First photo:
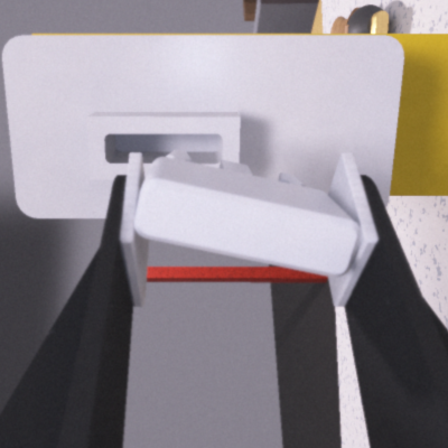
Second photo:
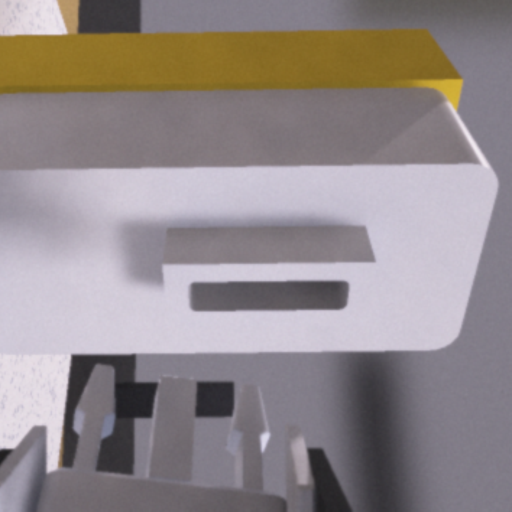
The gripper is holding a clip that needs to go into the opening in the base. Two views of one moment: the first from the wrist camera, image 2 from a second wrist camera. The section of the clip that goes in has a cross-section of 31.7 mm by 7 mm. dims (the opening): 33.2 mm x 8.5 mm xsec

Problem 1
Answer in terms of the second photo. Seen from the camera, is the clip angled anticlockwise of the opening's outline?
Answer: No
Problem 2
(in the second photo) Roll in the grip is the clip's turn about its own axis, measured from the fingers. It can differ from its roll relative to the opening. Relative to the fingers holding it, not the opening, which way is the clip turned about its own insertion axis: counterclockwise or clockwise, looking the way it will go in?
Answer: Clockwise
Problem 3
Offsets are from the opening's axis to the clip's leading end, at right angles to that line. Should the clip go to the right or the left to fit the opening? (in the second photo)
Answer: It should go to the right.
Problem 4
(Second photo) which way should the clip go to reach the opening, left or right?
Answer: right
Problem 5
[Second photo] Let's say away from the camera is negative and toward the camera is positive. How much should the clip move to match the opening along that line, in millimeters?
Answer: -1.8 mm
